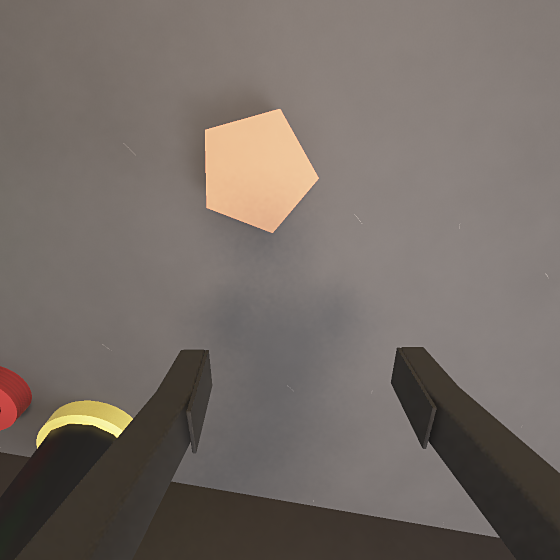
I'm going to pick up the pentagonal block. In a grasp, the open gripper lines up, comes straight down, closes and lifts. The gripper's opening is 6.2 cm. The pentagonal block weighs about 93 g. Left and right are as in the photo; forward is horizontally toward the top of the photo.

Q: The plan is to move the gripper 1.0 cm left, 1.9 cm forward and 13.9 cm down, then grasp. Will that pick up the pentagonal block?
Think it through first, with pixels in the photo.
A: Open fingertips: (228, 217) and (316, 217)
Their height above the table: 0.7 cm
Way in: clear.
The fingers overlap it by 2.4 cm from their tips.
They meet a corner or a slope.
That's too steep for friction to hold.
Answer: No.

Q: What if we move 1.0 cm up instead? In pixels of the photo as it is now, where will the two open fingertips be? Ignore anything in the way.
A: (205, 389) and (404, 386)

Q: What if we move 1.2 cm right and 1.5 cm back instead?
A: (246, 400) and (419, 397)
